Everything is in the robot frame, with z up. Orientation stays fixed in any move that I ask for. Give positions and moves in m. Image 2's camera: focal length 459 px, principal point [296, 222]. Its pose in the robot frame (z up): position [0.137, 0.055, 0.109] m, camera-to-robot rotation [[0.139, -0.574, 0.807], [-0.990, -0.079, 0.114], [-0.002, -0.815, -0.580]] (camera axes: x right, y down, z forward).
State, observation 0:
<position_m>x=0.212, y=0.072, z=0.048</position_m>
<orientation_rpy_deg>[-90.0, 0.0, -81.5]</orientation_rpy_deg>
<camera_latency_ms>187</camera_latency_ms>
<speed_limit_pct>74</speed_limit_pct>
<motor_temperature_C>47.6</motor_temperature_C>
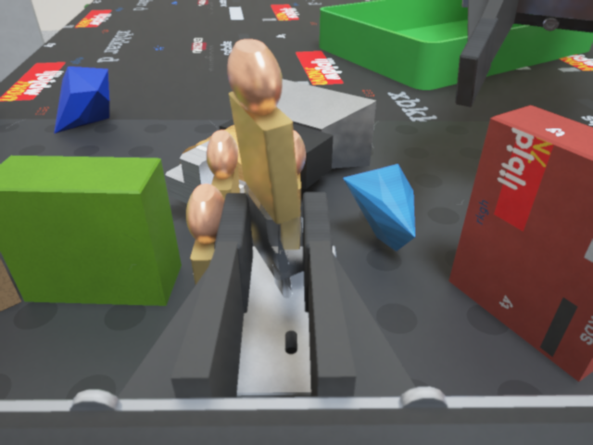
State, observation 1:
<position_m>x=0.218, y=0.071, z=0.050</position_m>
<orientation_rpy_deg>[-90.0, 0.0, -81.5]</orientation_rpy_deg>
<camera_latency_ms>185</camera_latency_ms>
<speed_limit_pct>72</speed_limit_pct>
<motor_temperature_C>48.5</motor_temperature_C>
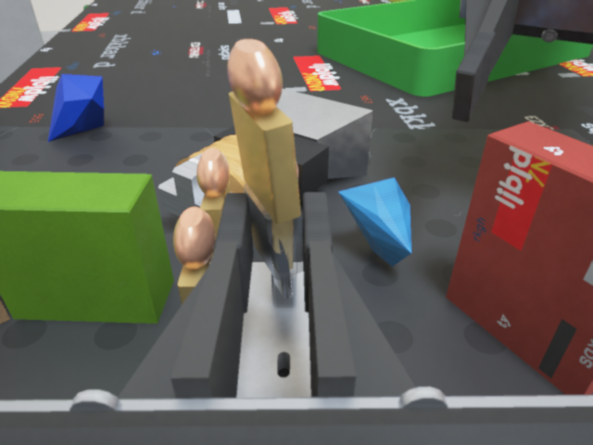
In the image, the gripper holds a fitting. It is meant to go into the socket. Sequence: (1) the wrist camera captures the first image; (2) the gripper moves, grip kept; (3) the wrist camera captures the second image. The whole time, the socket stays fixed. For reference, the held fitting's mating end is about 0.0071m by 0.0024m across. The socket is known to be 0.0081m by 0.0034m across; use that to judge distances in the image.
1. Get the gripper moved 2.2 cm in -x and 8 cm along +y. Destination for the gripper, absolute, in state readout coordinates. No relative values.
x=0.196, y=0.151, z=0.050
